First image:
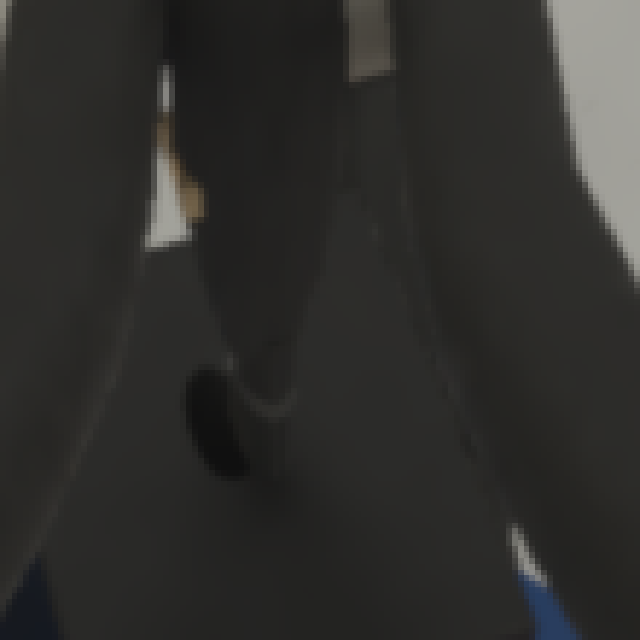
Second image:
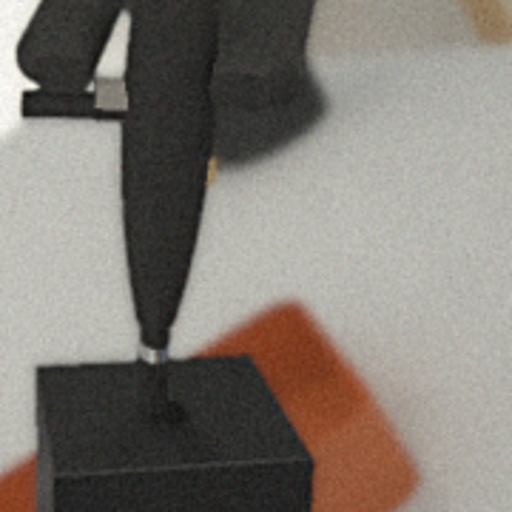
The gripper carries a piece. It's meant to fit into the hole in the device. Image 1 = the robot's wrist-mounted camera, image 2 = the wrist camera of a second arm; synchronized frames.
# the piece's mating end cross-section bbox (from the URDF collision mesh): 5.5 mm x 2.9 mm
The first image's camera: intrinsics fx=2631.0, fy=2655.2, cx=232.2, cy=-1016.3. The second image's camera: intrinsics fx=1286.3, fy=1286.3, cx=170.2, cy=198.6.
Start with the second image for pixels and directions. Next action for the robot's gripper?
Swing the piece's rear end 3° left and 2° farther from the camera, pivoting on its tip. Turn it 3° counterclockwise, as seen from its rear end. Shift the piece 2 mm right and 1 mm closer to the camera. Then slide it straight in.
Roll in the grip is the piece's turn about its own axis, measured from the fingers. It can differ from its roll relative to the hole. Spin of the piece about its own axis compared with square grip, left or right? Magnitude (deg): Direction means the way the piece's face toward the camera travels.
Right, 17°
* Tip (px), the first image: (262, 426)
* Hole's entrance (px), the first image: (219, 422)
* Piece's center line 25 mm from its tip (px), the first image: (257, 94)
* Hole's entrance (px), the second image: (172, 414)
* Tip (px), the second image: (150, 402)
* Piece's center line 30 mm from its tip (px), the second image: (171, 67)
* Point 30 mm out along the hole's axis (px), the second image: (177, 74)
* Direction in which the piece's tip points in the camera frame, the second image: [-0.06, 0.95, 0.30]
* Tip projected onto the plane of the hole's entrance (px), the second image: (150, 409)
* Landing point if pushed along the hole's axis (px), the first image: (261, 434)
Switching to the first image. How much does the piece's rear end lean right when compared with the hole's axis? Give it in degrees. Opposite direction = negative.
-3
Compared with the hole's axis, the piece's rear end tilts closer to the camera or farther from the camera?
Farther
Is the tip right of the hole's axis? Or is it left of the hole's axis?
Right
